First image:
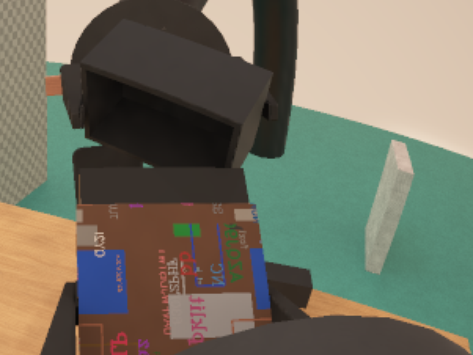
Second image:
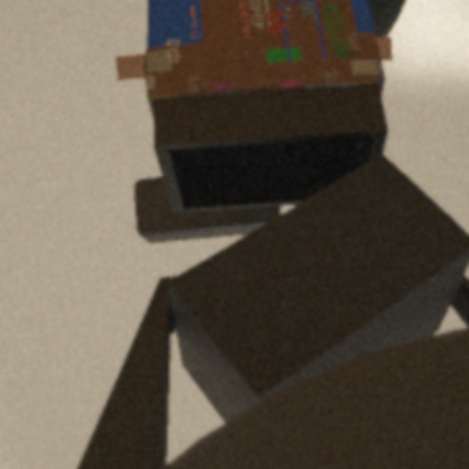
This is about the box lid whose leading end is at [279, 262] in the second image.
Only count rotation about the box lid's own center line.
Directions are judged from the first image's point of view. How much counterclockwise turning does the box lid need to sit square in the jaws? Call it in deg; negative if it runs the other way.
3
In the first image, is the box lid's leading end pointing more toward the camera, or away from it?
toward
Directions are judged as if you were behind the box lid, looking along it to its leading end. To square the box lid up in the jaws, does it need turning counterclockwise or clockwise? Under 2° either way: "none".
clockwise
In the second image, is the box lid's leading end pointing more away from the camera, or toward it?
away
